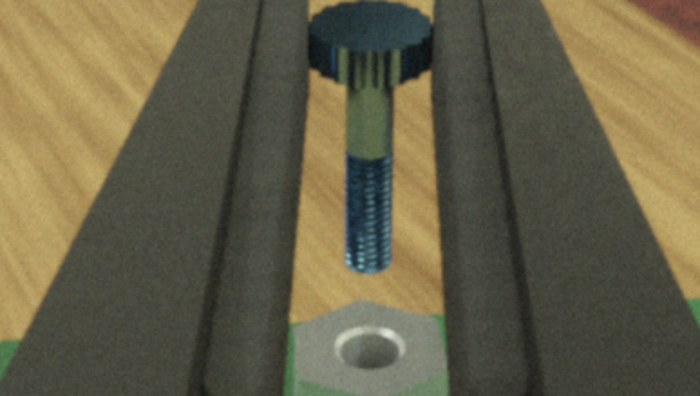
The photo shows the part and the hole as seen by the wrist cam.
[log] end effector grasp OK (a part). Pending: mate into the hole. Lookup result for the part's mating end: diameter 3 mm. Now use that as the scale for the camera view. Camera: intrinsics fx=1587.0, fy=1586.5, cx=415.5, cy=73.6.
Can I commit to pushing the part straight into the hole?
Yes. It's lined up and straight, so slide it straight in.
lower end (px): (367,262)
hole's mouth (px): (369,347)
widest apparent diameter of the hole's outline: 61 px
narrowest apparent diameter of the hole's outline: 37 px
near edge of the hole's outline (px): (369,366)
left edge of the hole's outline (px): (339,347)
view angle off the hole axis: 53.3°
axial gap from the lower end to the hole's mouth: 6.6 mm
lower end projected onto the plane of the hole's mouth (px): (366,349)
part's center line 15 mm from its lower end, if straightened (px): (370,42)
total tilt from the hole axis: 0.1°
